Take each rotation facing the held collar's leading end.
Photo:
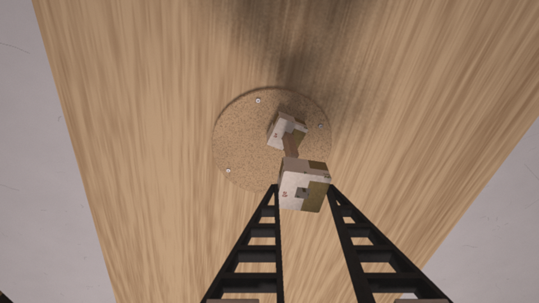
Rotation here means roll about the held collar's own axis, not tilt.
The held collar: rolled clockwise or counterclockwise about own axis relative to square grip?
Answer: Counterclockwise
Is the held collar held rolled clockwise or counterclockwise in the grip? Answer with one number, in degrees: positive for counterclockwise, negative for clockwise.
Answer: 10
